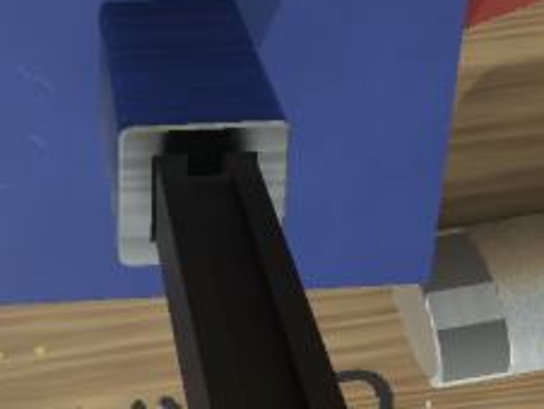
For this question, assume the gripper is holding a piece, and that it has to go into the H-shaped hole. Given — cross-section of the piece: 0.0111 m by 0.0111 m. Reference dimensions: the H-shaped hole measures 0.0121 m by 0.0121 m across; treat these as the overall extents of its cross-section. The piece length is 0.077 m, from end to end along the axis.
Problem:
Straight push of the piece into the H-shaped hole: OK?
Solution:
Yes. It's lined up and straight, so guide it straight in.

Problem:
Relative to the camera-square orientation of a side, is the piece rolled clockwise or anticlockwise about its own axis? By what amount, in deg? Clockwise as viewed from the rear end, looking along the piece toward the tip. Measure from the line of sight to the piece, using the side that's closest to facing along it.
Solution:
Clockwise, 14 deg

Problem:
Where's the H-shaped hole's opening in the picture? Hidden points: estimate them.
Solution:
[203, 197]

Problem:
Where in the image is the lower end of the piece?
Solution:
[203, 195]

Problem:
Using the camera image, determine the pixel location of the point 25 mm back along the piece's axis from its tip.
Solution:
[255, 386]

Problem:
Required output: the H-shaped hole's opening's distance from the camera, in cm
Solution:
11.9 cm

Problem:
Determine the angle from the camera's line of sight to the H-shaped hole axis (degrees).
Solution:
41 deg

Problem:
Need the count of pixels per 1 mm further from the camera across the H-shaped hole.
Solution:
7.1

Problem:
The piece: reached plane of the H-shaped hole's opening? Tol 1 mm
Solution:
Yes

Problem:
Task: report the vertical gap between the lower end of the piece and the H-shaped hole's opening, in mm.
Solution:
0.2 mm

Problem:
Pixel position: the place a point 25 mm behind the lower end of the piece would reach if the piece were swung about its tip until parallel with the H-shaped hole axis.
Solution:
[254, 384]

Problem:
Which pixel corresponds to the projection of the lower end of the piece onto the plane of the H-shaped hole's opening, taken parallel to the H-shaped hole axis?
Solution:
[203, 194]
